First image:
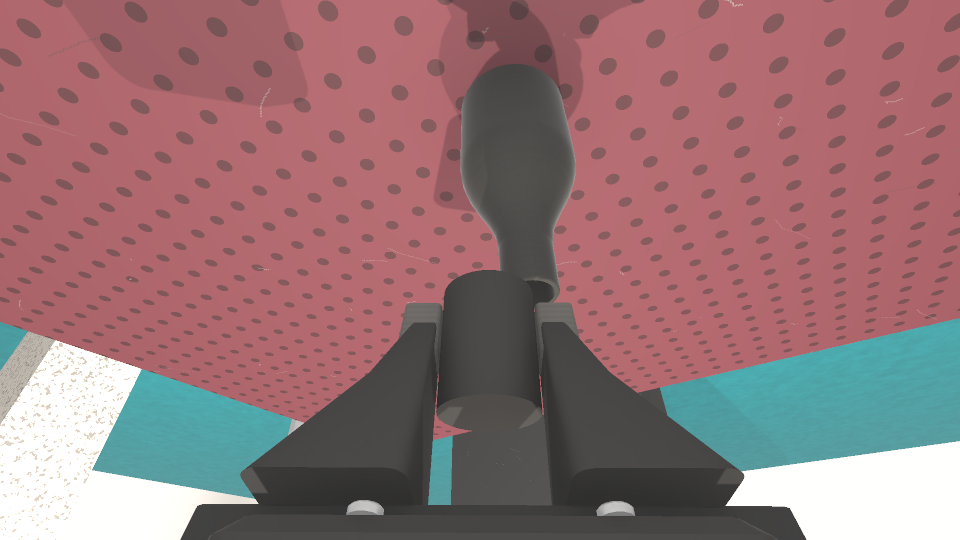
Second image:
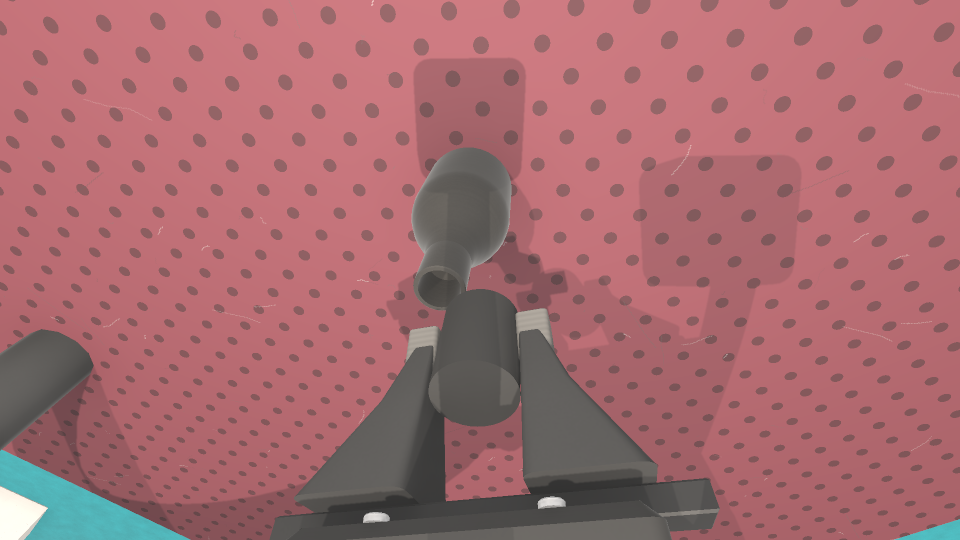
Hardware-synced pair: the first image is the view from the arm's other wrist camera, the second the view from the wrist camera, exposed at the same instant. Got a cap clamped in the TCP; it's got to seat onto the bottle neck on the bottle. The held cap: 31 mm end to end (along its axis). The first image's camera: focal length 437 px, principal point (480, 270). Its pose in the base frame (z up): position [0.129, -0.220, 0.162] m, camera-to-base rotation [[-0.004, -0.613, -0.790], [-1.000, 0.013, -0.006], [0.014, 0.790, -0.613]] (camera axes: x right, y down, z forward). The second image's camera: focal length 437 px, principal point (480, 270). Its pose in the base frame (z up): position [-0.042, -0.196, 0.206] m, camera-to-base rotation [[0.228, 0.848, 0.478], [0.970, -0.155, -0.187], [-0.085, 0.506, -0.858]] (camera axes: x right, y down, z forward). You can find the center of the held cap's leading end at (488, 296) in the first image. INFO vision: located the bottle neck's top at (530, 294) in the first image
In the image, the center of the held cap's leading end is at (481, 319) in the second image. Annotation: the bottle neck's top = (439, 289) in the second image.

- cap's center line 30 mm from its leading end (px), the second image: (474, 392)

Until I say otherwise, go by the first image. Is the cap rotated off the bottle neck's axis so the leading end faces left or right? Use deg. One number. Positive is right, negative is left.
+1
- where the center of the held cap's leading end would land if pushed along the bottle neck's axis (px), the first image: (487, 276)
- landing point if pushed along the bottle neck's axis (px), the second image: (483, 307)

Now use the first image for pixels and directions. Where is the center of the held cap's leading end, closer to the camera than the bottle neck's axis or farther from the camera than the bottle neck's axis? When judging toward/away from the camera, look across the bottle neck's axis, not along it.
closer

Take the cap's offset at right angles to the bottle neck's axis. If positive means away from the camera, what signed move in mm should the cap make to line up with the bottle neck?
+10.2 mm

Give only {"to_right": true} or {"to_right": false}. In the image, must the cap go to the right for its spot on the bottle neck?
{"to_right": true}

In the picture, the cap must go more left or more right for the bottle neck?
More right
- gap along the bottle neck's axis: 6.6 mm
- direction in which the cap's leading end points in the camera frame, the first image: [0.01, -0.79, 0.62]
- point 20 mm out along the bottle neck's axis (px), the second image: (427, 328)

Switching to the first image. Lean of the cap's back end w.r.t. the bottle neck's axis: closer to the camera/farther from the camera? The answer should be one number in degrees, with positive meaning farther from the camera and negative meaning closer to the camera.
0
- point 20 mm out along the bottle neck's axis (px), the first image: (537, 358)

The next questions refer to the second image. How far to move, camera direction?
3.2 mm toward the camera.

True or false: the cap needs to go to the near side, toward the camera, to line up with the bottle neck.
True
